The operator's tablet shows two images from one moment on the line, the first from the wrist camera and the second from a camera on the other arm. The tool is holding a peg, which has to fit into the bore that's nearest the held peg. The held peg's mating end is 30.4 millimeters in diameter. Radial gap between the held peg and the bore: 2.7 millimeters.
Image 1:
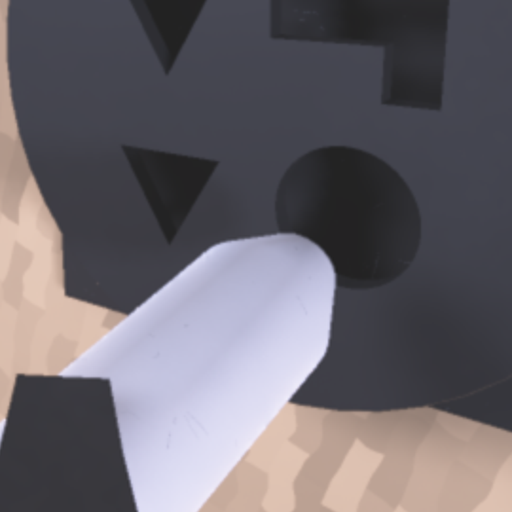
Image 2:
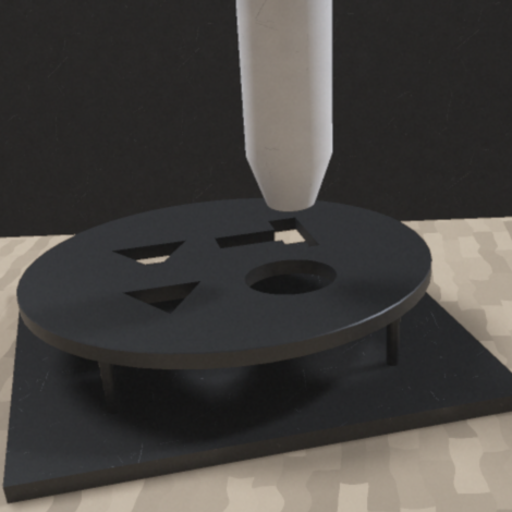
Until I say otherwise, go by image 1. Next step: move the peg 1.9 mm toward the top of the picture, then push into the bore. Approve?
No. Tilt the peg's rear end 5.1° toward the top of the picture, pivoting on its tip. Then make that move, and push it straight in.
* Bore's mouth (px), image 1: [344, 218]
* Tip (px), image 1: [295, 271]
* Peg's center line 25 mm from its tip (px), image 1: [240, 327]
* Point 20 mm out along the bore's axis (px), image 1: [309, 246]
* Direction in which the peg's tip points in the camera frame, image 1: [0.61, -0.33, 0.72]
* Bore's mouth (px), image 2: [290, 276]
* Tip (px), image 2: [290, 201]
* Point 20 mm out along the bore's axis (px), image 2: [287, 226]
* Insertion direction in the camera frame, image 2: [0.07, 0.86, 0.50]
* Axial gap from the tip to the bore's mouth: 29.8 mm
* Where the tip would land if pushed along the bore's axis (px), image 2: [294, 277]
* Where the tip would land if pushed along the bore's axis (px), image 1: [348, 227]

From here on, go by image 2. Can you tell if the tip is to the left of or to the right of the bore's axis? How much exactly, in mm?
1.5 mm right

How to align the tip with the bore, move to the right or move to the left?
Left

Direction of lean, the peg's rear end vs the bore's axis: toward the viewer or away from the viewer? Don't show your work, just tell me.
Toward

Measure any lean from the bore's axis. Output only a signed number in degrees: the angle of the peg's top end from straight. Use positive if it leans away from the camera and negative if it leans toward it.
-5.0
